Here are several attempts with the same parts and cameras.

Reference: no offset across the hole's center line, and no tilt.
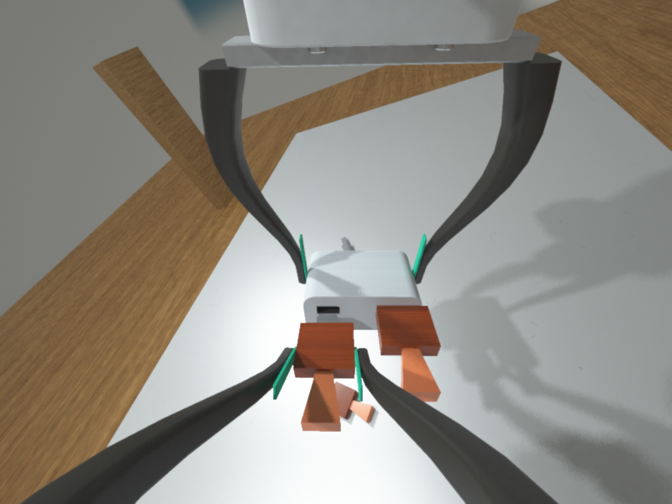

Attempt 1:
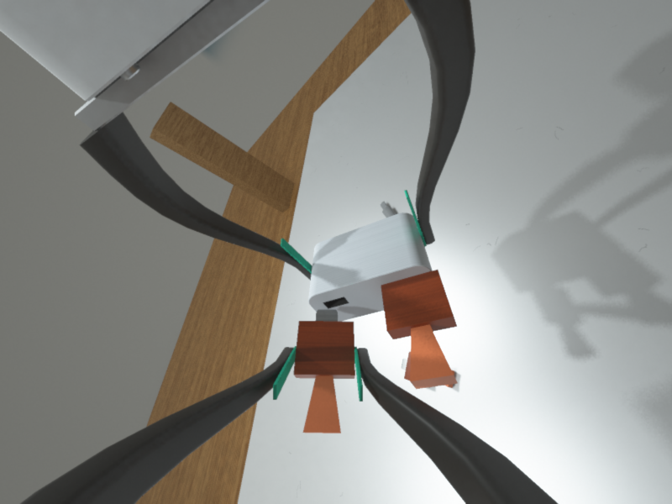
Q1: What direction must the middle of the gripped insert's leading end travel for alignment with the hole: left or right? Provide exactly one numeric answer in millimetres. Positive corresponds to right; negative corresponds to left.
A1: +4.3

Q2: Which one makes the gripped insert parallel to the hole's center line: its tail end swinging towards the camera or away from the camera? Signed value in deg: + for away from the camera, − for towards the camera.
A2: -10

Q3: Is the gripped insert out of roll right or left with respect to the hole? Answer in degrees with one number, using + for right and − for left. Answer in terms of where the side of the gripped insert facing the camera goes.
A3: +25

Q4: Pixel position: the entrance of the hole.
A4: [335, 302]

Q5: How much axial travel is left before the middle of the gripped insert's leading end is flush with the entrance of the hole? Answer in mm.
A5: 3.9 mm

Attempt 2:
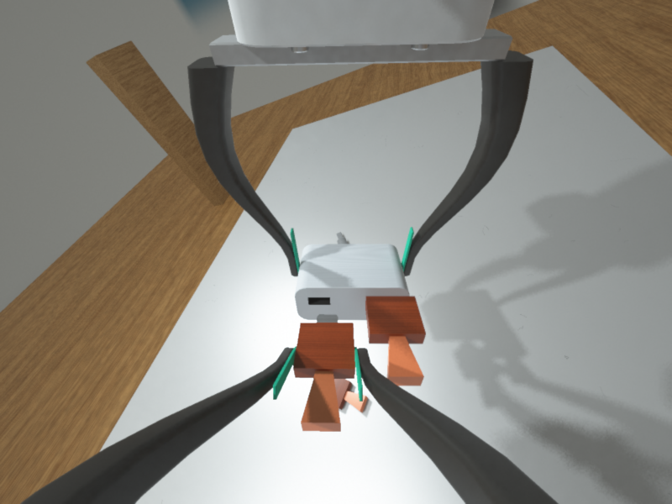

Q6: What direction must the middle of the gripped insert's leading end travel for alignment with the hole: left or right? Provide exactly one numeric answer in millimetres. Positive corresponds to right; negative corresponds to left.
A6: -5.3

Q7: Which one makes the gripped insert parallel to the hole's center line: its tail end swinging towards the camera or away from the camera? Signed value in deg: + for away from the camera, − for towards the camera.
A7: +1

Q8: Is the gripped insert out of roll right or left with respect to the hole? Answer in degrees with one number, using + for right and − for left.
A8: 0

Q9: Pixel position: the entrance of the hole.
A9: [319, 301]

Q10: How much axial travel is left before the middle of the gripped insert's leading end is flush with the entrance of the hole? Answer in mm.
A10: 10.7 mm
